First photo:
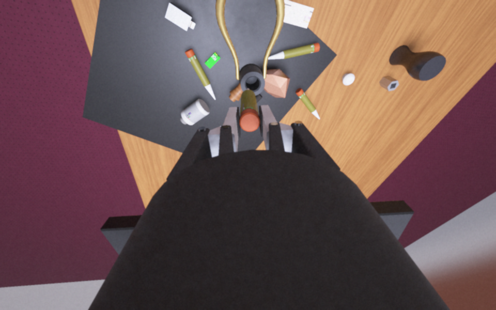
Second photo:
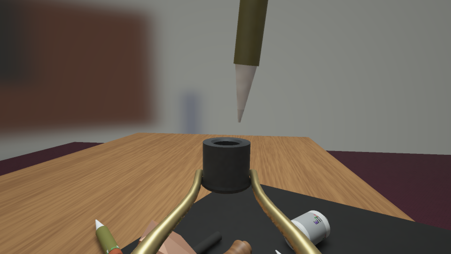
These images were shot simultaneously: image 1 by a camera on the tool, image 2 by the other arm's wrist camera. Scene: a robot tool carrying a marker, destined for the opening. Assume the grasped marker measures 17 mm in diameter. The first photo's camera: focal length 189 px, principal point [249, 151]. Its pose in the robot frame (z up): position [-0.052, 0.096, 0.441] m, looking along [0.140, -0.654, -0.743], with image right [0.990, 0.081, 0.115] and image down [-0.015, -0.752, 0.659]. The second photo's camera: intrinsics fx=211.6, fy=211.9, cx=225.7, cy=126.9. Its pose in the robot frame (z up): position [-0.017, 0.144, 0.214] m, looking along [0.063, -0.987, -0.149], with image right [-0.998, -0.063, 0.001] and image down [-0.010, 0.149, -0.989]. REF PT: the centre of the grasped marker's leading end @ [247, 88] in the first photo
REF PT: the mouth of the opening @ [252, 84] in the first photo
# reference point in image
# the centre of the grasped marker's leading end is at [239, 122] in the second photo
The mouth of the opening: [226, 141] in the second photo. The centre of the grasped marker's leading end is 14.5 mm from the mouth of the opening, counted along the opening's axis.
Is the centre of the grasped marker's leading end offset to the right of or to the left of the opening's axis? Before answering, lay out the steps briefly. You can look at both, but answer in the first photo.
Leading end at [247, 88], opening at [252, 84]
Gap along the axis ≈ 14.5 mm
Pushed straight in, it lands at [246, 84]
Its miss has a component of 6.0 px to the left
Scale that way ≈ 0.71 px/mm
Offset = 6.0 / 0.71 = 8.5 mm
Answer: left
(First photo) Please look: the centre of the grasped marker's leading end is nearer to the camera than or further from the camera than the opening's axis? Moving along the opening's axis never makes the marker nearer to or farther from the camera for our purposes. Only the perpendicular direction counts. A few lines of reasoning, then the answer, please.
The first photo: leading end at [247, 88], opening at [252, 84]
The second photo: leading end at [239, 122], opening at [226, 141]
Let g be the gap along the axis, d the offset away from the first photo's camera, and s the offset to the right in the first photo
s ≈ -8.5 mm
In the first photo it looks 3.2 mm out along the axis: 0.39 g + 0.92 d + 0.04 s = 3.2
In the second photo it looks 14.1 mm out along the axis: 0.98 g + 0.21 d - 0.06 s = 14.1
Solving: g = 14.3 mm, d = -2.2 mm
Answer: nearer
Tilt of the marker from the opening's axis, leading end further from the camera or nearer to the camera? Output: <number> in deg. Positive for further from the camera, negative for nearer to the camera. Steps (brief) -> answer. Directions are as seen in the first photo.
If it were straight, the marker would be seen about 24° from end-on
It's seen about 13° from end-on
Its rear end leans 24 - 13 = 11° nearer to the camera, so its leading end points further from the camera
Answer: 11
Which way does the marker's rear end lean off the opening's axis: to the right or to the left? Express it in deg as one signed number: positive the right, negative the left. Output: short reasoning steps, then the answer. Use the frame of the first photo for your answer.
Leading end at [247, 88]
50 mm back along its center line: [248, 99]
If it were straight, that would be at [251, 106]
The difference has a component of 1.4 px to the left
At about 0.88 px/mm, that's 1.4 / 0.88 = 1.6 mm
Its rear end leans asin(1.6 / 50) = 2° that way, so its leading end points to the right
Answer: -2
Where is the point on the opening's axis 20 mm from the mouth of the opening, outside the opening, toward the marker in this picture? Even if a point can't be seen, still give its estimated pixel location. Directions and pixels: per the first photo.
[254, 90]
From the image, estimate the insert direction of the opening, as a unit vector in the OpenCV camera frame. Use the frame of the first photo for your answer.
[-0.10, -0.66, 0.74]
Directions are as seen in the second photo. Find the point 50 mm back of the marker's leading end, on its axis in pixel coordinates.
[248, 48]
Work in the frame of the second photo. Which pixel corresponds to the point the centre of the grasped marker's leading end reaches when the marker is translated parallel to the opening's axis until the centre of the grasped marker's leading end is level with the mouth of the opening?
[238, 141]
